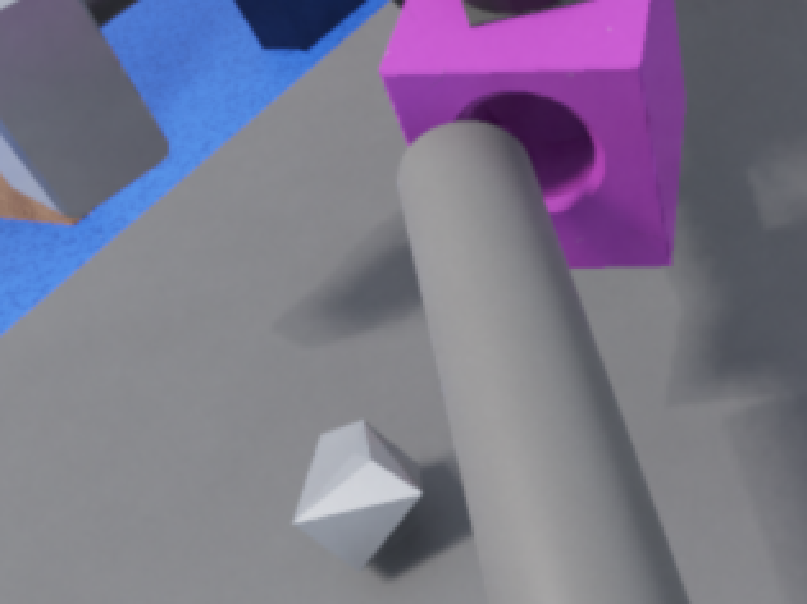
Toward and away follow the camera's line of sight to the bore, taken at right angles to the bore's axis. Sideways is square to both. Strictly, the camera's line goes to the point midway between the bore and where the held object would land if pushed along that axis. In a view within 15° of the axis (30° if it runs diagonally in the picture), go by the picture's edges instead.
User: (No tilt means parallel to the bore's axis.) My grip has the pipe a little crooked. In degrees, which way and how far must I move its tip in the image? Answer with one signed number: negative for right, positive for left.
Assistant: -17.7°
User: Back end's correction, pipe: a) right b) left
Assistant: b
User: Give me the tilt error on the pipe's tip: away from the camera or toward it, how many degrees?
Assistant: Away from the camera, 10.6°
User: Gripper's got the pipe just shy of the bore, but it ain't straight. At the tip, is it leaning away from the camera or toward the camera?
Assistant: Away
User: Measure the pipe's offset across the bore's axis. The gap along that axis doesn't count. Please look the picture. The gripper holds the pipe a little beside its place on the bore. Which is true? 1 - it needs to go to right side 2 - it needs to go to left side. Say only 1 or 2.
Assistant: 1
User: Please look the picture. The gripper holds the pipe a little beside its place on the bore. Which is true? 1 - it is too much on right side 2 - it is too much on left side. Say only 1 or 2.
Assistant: 2
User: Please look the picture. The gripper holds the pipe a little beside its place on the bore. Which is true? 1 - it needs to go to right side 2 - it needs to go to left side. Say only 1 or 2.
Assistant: 1
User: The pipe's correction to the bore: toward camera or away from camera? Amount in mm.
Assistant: Toward camera, 5.9 mm.
